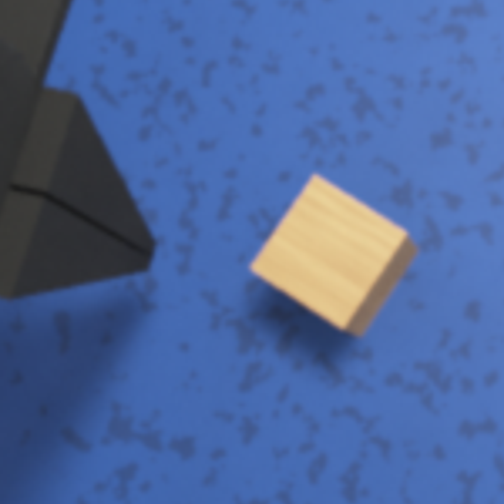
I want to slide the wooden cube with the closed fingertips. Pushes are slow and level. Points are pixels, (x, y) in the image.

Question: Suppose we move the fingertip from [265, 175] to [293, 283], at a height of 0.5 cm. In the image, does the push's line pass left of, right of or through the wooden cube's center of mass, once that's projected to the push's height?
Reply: Left of it

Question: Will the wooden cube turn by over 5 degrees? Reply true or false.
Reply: true
